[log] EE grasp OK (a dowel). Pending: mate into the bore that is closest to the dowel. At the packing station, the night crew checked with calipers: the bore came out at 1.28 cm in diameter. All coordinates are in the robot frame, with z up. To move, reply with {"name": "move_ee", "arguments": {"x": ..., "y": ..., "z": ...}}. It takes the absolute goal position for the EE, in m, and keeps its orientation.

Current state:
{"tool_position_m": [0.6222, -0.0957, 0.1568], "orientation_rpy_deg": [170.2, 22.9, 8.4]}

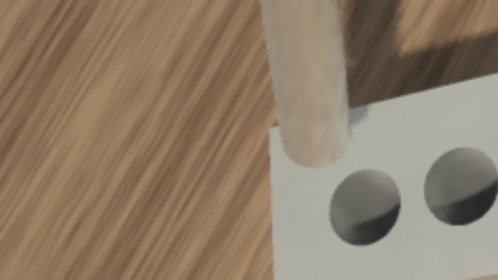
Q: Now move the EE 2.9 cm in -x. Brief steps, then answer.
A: Now at [0.6222, -0.0957, 0.1568]
Move by [-0.0290, 0.0000, 0.0000]
x: 0.6222 - 0.0290 = 0.5932
y: -0.0957 + 0.0000 = -0.0957
z: 0.1568 + 0.0000 = 0.1568
So: {"name": "move_ee", "arguments": {"x": 0.5932, "y": -0.0957, "z": 0.1568}}
